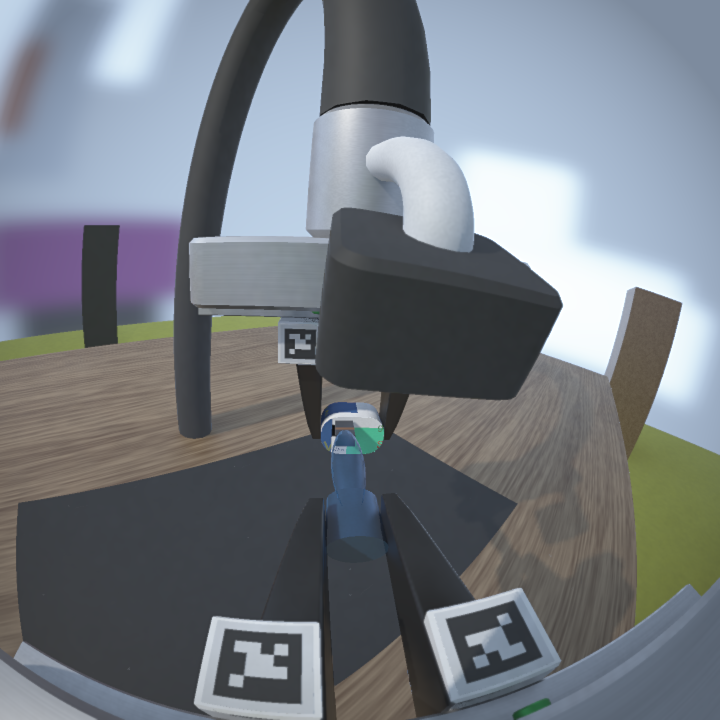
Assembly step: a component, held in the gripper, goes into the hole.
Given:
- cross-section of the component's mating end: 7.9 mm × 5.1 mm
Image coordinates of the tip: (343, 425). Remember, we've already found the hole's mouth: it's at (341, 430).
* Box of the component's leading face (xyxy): [335, 420, 352, 430]
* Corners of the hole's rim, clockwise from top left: (331, 424), (351, 425), (350, 436), (331, 436)
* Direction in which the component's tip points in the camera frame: [-0.07, -0.23, 0.97]
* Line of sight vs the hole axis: 29.4°
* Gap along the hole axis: 0.8 mm
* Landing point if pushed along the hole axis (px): (343, 424)
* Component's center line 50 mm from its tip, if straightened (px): (352, 498)
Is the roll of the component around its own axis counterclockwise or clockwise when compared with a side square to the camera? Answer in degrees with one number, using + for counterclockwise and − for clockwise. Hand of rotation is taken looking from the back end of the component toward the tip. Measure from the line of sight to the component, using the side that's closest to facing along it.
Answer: -6.4
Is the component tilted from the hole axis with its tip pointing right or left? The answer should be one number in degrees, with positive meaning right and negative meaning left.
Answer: 0.4
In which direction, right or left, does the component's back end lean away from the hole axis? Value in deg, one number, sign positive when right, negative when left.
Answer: -0.4
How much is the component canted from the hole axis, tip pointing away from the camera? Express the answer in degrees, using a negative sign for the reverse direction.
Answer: 2.5
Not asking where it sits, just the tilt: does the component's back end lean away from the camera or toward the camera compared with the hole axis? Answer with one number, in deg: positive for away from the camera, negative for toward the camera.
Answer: -2.5
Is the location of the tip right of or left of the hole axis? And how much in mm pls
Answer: Right, 1.4 mm
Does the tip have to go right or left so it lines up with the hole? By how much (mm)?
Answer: Left, 1.4 mm
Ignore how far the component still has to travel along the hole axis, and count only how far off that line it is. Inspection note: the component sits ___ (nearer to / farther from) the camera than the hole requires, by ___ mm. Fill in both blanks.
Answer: Nearer to, 3.2 mm
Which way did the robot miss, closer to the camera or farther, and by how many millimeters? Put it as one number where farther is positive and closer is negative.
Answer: -3.2 mm
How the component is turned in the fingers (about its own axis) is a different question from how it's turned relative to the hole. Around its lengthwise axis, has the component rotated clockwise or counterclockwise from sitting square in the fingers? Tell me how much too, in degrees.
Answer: Clockwise, 3.2°
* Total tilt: 2.6°
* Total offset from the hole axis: 3.4 mm
